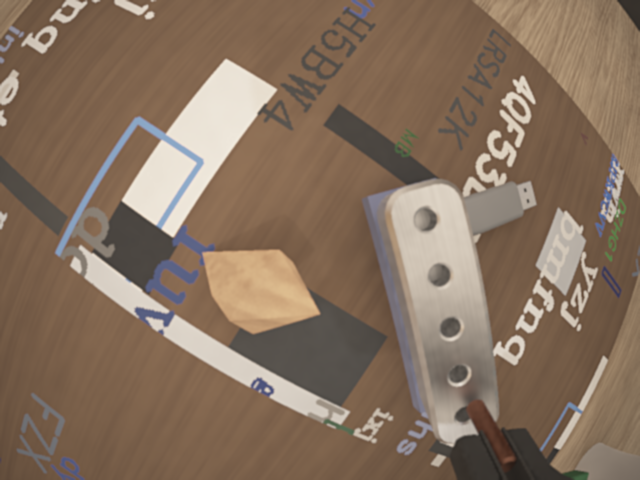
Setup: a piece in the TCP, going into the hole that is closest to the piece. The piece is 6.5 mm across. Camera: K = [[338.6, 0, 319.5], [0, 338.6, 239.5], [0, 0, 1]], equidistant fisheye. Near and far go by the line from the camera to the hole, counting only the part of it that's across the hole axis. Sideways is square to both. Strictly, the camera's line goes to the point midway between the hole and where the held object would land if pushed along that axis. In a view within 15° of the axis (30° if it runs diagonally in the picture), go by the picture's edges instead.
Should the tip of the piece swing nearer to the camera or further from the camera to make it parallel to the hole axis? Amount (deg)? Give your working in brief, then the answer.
Tip at (474,405)
20 mm back along its center line: (496,446)
If it were straight, that would be at (496,439)
The difference has a component of 5.8 px further from the camera
At about 2.23 px/mm, that's 5.8 / 2.23 = 2.6 mm
Its back end leans asin(2.6 / 20) = 7° that way, so its tip points nearer to the camera
Final answer: 7° further

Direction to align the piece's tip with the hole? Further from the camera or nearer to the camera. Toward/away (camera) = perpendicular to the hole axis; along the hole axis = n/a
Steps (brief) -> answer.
Tip at (474,405), hole at (465,415)
Gap along the axis ≈ 2.1 mm
Pushed straight in, it lands at (472,402)
Its miss has a component of 7.4 px nearer to the camera
Scale that way ≈ 2.17 px/mm
Offset = 7.4 / 2.17 = 3.4 mm
Final answer: further

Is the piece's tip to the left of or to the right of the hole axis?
right

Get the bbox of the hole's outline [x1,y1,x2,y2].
[455, 407, 474, 423]

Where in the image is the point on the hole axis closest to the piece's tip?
(466,419)
